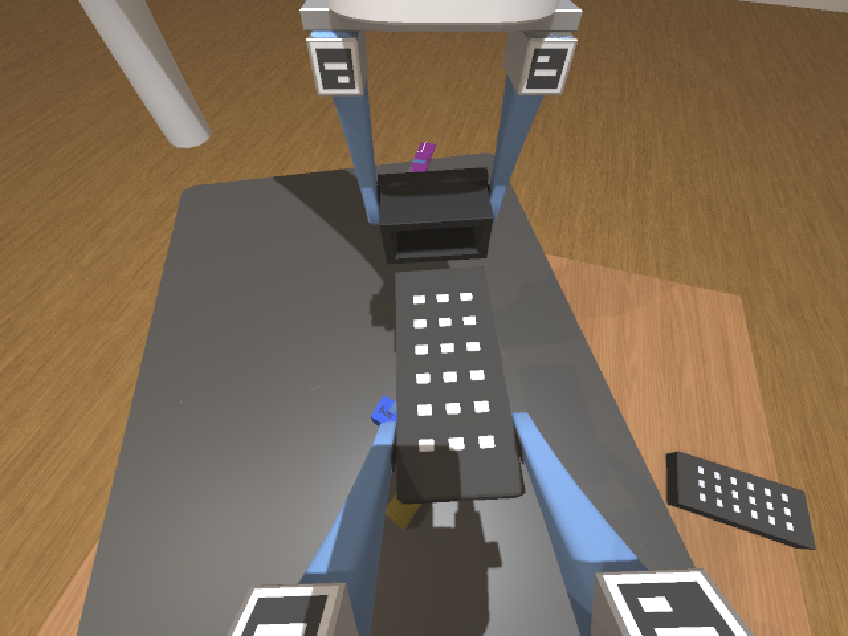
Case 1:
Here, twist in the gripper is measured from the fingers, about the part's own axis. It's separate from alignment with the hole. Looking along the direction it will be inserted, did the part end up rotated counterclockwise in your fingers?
No
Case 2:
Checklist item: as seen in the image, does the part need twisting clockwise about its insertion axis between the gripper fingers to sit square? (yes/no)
No
